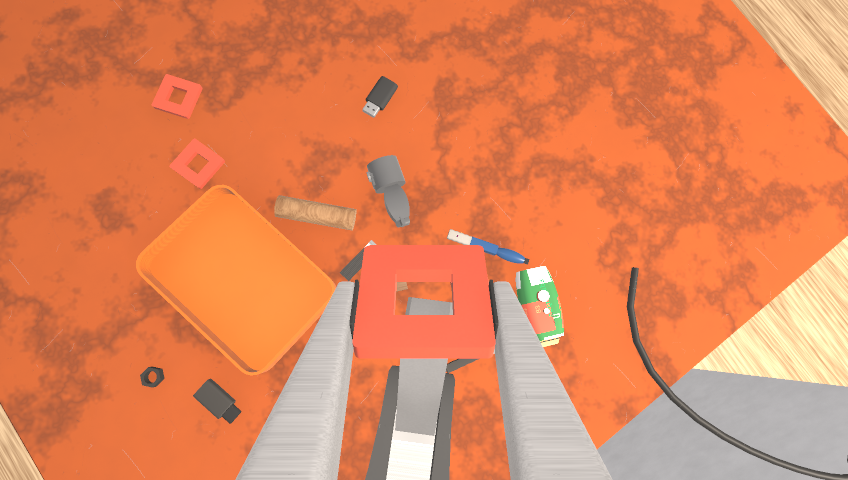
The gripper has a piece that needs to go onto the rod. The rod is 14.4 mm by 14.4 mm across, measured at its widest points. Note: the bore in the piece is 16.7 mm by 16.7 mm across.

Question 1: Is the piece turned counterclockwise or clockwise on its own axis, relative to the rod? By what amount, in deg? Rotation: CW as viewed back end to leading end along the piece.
counterclockwise, 6°
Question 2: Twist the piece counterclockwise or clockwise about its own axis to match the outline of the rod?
clockwise
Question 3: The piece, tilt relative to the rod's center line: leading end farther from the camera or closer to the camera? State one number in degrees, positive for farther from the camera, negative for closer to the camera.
5
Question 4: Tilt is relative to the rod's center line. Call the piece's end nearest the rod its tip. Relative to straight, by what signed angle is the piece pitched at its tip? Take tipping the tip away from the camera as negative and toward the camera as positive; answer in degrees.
-5°
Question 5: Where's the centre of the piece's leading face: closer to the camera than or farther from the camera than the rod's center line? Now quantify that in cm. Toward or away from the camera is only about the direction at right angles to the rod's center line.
0.0 cm
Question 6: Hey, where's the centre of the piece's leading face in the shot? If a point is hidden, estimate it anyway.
(423, 303)
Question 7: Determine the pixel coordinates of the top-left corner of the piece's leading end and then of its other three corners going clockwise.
(366, 257), (481, 257), (494, 359), (353, 359)
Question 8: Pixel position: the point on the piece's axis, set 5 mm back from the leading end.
(423, 292)
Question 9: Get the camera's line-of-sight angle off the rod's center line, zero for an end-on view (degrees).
42°
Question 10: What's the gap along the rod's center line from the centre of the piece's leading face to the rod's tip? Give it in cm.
0.4 cm
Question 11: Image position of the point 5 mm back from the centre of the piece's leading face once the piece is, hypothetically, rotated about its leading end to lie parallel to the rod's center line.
(425, 291)
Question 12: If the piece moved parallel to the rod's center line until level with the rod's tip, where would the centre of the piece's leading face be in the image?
(422, 313)
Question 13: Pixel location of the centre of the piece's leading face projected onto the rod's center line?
(430, 304)
